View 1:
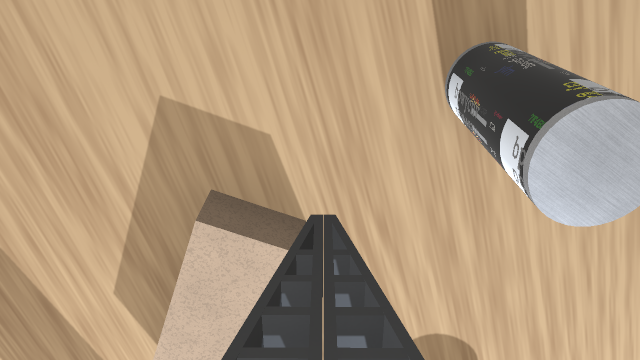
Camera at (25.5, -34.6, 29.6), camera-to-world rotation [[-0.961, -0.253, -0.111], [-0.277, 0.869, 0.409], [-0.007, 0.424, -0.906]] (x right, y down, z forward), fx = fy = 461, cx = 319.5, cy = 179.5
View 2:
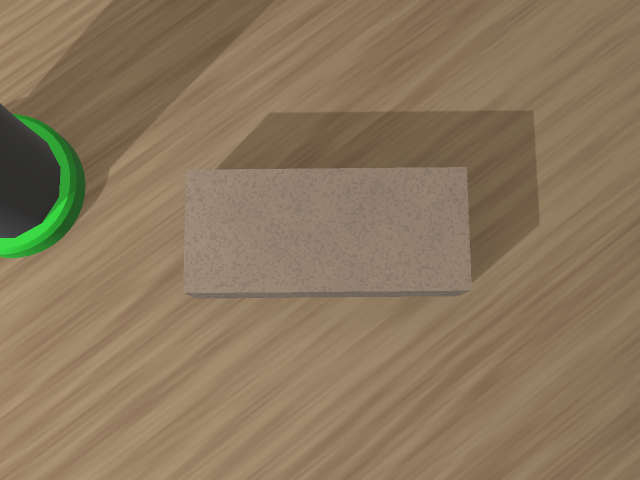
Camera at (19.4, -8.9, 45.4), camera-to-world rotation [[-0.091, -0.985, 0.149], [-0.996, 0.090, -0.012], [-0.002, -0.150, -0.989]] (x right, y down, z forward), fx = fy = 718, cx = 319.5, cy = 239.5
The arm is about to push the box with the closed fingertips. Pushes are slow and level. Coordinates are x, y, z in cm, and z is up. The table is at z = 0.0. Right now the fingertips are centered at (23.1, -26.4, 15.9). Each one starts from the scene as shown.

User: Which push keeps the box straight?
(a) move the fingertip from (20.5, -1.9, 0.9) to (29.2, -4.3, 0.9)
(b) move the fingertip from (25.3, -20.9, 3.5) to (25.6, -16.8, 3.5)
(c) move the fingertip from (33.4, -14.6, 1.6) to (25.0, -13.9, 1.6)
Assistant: (b)
